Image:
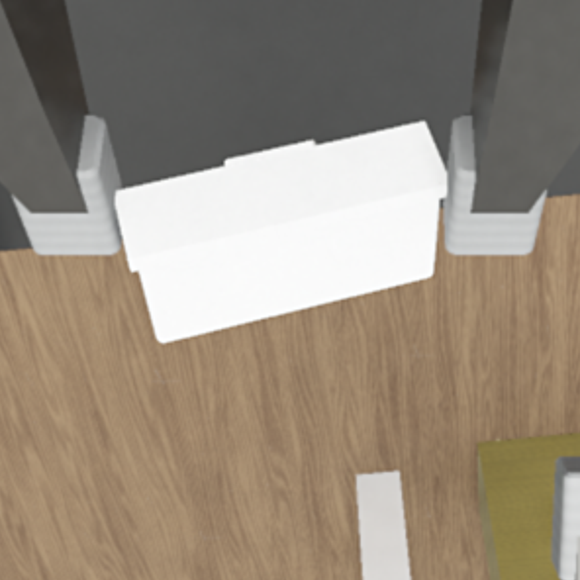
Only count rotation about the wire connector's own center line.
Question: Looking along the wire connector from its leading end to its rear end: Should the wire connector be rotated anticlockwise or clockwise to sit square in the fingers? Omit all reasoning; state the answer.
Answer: anticlockwise
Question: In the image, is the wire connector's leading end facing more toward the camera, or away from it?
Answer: away
